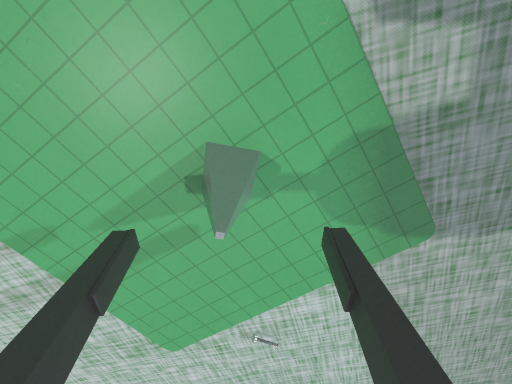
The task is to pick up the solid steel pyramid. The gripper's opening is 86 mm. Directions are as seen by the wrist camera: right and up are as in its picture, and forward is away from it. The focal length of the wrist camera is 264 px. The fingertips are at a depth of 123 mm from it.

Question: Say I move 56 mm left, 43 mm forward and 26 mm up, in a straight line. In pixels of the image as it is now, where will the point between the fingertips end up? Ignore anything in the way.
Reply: (149, 184)

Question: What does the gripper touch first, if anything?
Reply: The solid steel pyramid
